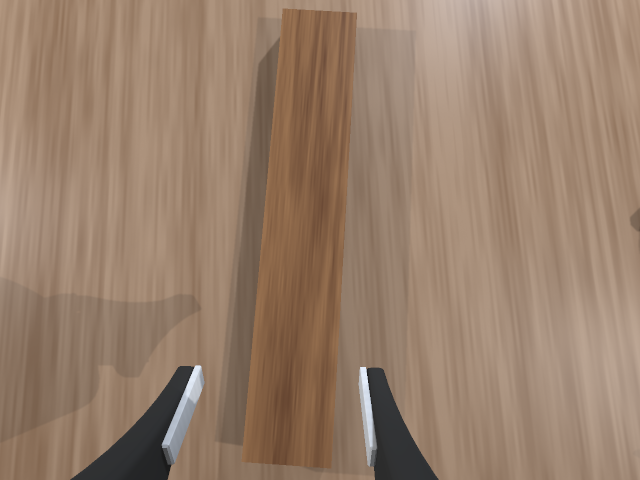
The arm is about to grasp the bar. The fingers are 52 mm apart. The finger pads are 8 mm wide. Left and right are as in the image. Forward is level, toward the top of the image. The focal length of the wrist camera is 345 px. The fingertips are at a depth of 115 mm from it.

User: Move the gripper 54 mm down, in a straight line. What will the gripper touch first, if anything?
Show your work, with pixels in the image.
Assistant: Path of the gripper's tip: (281, 374) to (293, 347)
Height above the table: 80 mm to 26 mm
Nothing is in the way.
Answer: Nothing

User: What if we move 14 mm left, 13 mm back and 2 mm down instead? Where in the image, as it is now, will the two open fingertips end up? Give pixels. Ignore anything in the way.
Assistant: (161, 410) and (316, 412)

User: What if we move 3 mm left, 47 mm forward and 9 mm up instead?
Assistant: (191, 229) and (350, 230)

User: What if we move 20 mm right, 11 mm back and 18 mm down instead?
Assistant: (271, 392) and (407, 393)

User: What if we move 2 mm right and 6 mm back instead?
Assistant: (209, 393) and (366, 395)

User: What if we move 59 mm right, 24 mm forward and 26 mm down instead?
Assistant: (367, 298) and (492, 299)

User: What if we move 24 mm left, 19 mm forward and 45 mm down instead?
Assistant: (185, 307) and (296, 308)
